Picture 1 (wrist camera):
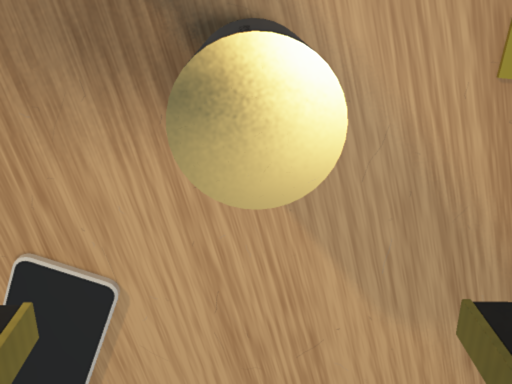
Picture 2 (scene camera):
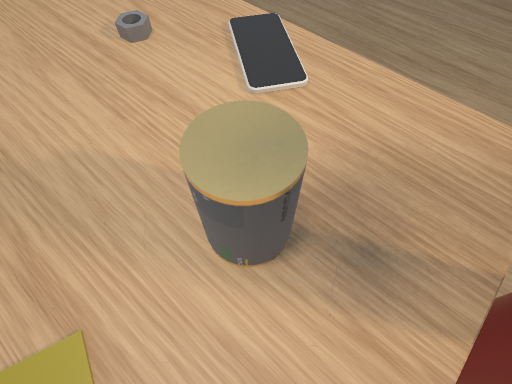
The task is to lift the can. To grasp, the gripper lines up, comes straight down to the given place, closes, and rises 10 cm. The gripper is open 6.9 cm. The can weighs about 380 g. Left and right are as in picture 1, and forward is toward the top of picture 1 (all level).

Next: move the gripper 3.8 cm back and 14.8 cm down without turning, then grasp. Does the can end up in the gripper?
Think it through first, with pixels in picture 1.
Open fingertips: (173, 195) and (323, 194)
Their height above the table: 9.5 cm
Way in: clear.
The fingers overlap it by 1.5 cm from their tips.
They only catch its edge, so the first finger pushes it aside.
Answer: No

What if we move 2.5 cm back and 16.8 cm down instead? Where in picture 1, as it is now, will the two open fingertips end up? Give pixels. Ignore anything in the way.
(177, 157) and (318, 156)

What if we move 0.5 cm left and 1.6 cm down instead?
(42, 270) and (402, 268)

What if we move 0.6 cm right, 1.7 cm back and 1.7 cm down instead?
(109, 340) and (441, 337)
